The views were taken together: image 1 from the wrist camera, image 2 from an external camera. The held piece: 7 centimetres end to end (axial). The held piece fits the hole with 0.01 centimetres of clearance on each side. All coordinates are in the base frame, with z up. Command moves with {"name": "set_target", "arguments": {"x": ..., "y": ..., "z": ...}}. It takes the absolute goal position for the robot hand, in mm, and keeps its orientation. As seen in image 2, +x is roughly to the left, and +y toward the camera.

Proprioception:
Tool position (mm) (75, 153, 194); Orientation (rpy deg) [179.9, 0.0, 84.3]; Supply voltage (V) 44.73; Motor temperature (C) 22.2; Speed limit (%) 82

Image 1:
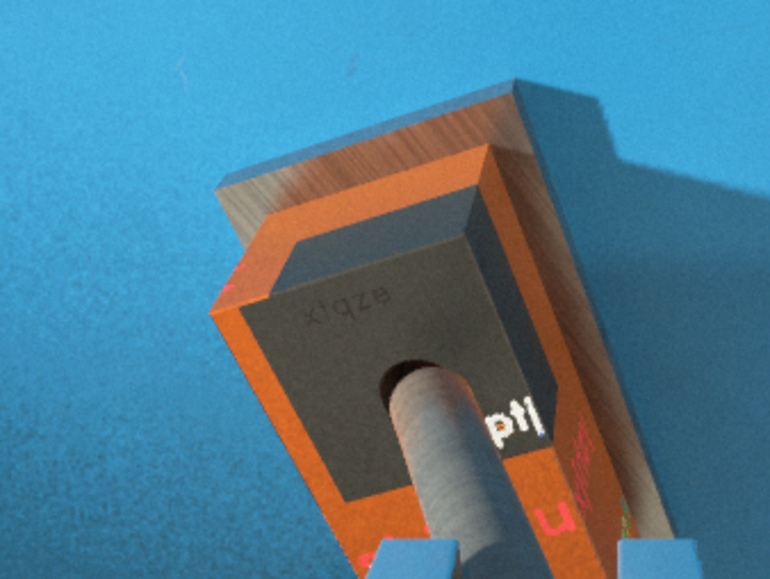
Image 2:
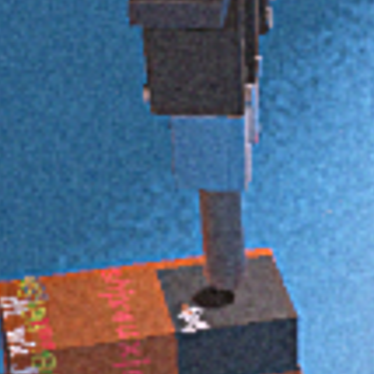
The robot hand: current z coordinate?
194 mm
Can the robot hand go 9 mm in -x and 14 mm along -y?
{"name": "set_target", "arguments": {"x": 66, "y": 139, "z": 194}}
